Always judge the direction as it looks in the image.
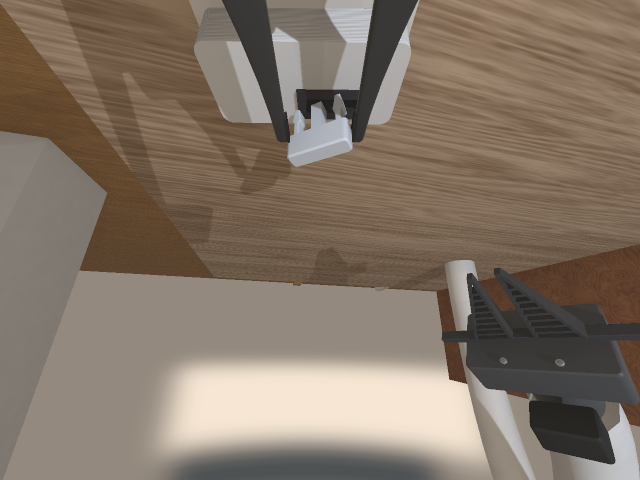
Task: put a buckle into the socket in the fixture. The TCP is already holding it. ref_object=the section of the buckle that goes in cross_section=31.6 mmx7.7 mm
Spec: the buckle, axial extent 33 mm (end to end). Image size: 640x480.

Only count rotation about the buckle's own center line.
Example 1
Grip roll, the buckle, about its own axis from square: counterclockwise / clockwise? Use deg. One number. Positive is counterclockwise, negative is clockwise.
+24
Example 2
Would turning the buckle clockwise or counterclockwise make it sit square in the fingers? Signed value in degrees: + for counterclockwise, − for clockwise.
-24
